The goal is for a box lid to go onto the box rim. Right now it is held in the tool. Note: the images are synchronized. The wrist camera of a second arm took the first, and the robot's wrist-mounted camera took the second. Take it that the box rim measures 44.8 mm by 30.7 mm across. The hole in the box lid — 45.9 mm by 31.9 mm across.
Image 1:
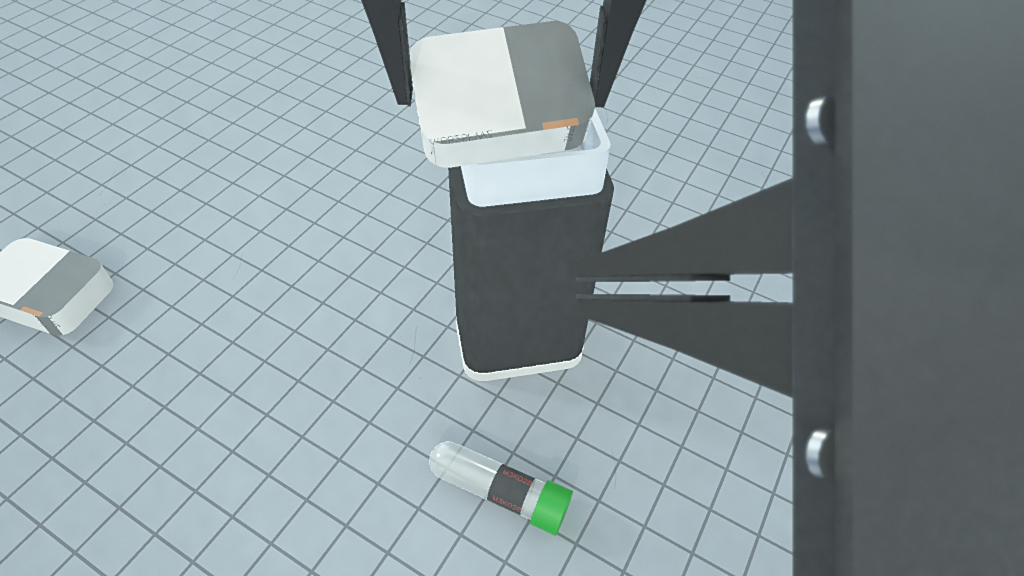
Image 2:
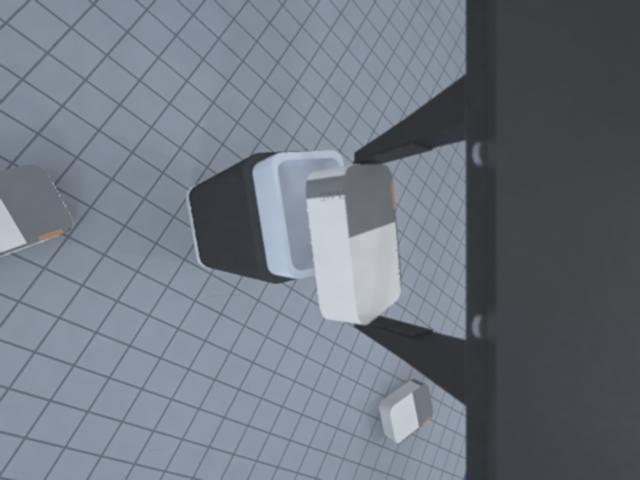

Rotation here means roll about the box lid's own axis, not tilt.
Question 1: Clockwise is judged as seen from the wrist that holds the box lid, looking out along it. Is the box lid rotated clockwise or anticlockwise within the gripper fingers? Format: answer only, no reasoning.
anticlockwise

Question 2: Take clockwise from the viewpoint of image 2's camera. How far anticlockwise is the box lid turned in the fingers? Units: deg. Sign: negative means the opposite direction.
10.4

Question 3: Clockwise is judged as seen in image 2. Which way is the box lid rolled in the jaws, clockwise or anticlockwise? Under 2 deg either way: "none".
anticlockwise

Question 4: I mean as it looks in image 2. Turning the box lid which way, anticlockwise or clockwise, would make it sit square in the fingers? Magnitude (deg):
clockwise, 10.4 deg
